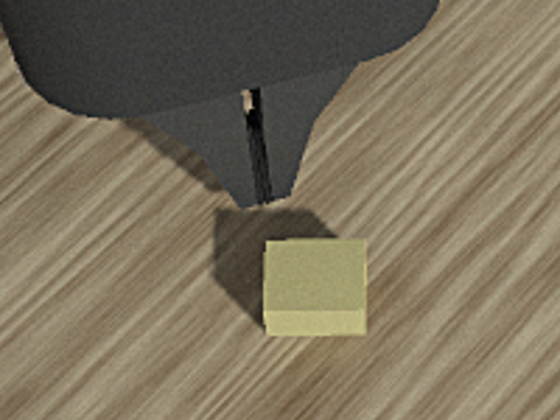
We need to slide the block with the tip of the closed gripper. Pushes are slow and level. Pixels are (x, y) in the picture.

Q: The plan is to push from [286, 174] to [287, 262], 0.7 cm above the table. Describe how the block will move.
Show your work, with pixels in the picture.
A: In the picture, it goes mostly down.
The center of mass is at [315, 287].
The push's line passes left of the center of mass.
Pushing down, left of the center of mass, turns it counterclockwise.
Answer: It slides, and turns counterclockwise by about 20° (seen from above).
